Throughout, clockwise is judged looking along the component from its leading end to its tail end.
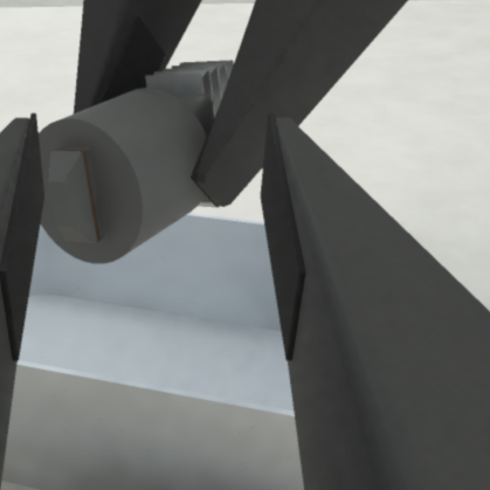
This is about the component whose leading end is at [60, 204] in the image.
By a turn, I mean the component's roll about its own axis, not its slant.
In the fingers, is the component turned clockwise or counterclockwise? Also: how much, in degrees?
11.1° counterclockwise
